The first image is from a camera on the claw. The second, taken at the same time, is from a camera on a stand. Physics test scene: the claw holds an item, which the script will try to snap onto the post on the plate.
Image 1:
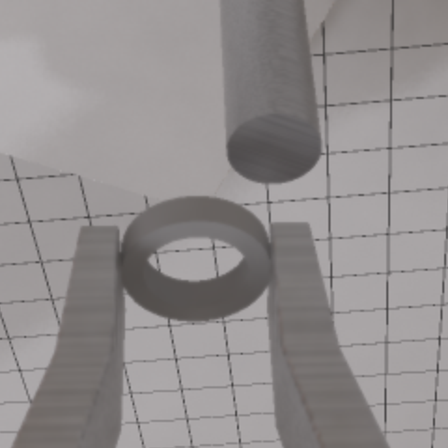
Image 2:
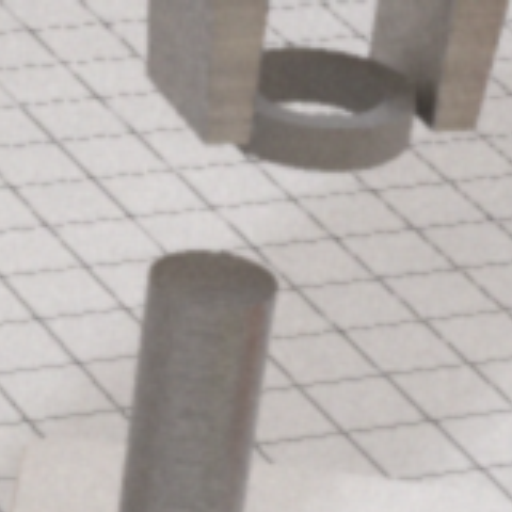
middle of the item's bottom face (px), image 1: (195, 246)

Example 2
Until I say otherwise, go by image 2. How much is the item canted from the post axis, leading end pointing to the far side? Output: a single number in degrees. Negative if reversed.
0
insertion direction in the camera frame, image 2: [-0.08, 0.80, 0.59]
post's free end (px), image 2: (213, 278)

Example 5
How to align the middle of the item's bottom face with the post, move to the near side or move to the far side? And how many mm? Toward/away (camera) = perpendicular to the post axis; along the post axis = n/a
near side, 9.6 mm

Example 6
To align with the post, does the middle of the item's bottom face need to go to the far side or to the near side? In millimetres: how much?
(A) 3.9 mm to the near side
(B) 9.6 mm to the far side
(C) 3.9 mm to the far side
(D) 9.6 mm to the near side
D
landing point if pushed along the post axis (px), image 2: (294, 248)
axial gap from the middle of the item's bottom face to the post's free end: 13.1 mm
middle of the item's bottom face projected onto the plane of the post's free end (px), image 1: (194, 179)
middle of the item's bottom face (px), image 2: (312, 131)
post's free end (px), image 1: (274, 149)
